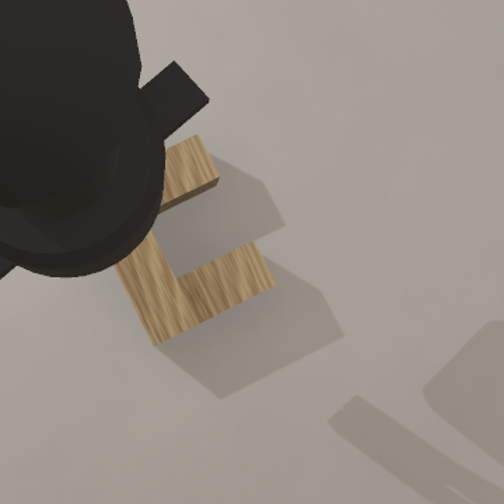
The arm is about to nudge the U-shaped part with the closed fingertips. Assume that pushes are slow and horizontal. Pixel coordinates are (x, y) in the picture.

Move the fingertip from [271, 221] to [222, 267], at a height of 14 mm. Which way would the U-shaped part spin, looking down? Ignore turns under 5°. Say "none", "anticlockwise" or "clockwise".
clockwise
